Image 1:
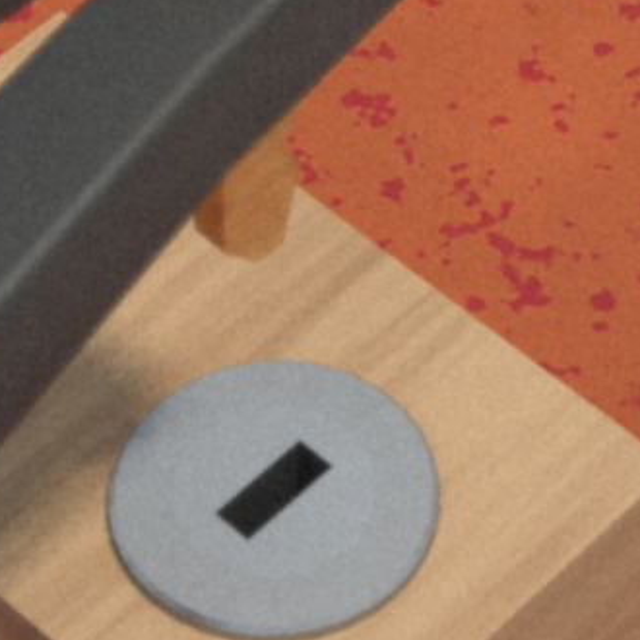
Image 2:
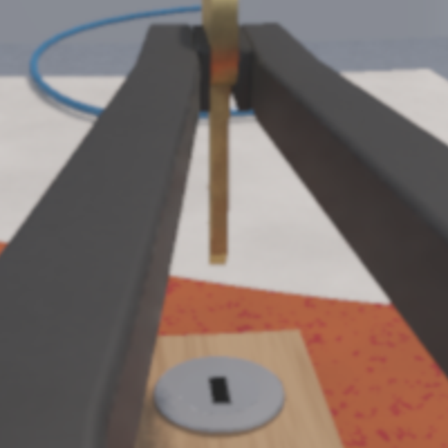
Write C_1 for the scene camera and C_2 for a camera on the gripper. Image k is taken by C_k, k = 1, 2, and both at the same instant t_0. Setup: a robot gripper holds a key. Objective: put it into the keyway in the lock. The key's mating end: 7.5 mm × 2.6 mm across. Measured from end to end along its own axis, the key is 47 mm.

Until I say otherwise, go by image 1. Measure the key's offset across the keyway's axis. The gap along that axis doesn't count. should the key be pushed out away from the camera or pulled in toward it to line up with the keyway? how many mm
pulled in toward the camera, 2 mm

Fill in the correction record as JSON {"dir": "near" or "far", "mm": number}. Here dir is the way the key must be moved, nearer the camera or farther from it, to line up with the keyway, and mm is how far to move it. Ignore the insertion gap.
{"dir": "near", "mm": 2}

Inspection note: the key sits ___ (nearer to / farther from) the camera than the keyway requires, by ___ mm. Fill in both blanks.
Farther from, 2 mm

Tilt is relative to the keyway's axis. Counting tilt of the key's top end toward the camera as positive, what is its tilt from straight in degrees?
-3°

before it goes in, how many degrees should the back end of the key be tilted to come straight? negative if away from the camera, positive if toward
+3°

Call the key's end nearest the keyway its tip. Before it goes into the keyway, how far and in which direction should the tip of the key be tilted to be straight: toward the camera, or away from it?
3° away from the camera

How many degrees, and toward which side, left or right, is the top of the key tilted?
2 degrees, right
